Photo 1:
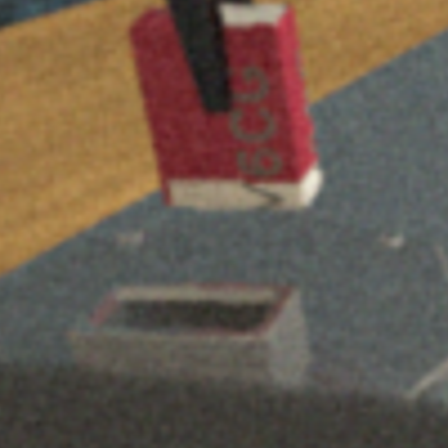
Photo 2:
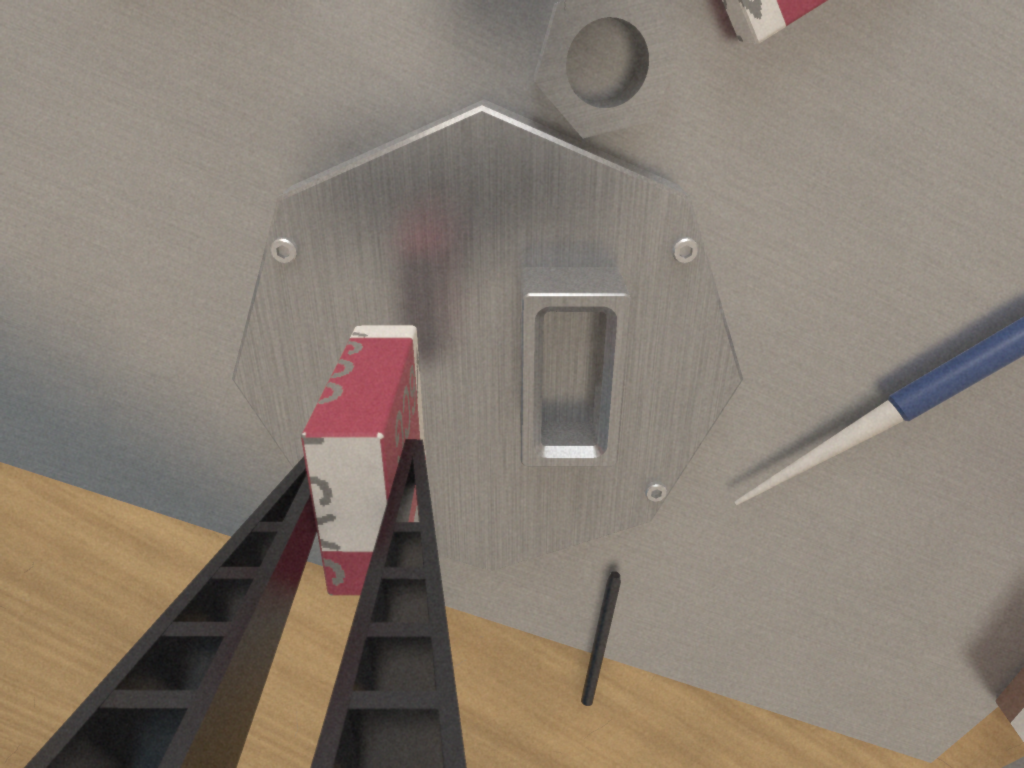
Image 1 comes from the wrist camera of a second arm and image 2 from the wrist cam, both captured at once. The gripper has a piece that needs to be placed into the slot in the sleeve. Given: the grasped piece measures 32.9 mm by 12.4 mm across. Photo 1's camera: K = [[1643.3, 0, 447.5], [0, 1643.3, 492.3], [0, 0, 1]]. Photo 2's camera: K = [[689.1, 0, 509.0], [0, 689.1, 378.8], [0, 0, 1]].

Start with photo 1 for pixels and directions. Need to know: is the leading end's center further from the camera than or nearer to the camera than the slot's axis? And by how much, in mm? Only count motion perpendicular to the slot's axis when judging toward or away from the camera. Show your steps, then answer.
Photo 1: leading end at (243, 196), slot at (183, 308)
Photo 2: leading end at (392, 396), slot at (572, 386)
Let g be the gap along the axis, d the offset away from photo 1's camera, and s the offset to the right in photo 1
s ≈ 17.0 mm
In photo 1 it looks 21.5 mm out along the axis: 0.89 g + 0.45 d - 0.01 s = 21.5
In photo 2 it looks -37.8 mm across the axis (right is positive): -0.97 d - 0.24 s = -37.8
Solving: g = 6.8 mm, d = 34.8 mm
So: Further, 34.8 mm
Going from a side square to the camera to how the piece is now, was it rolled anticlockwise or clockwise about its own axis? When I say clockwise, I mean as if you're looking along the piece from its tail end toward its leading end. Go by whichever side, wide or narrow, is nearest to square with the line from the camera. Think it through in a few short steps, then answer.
Across its leading end, its midline runs from (176, 195) to (312, 196)
Square to the camera, that would run from (171, 208) to (314, 184)
So it's rolled about 23° clockwise
So: Clockwise
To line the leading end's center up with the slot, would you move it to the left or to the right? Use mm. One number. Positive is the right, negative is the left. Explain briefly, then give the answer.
Leading end at (243, 196), slot at (183, 308)
Gap along the axis ≈ 6.7 mm
Pushed straight in, it lands at (248, 223)
Its miss has a component of 80.1 px to the right
Scale that way ≈ 4.7 px/mm
Offset = 80.1 / 4.7 = 17.0 mm
So: -17.0
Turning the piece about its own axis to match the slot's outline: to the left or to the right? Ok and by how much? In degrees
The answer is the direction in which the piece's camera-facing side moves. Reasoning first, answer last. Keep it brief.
Across its leading end, its midline runs from (176, 195) to (312, 196)
Matched to the slot, that would run from (176, 195) to (312, 196)
So it's rolled about 0°
So: 0°
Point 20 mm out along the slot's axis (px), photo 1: (164, 219)
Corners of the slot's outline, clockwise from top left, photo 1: (119, 291), (271, 293), (251, 326), (94, 322)
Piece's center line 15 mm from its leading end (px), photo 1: (231, 132)
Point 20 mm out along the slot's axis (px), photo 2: (580, 435)
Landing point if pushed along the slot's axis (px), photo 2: (397, 381)
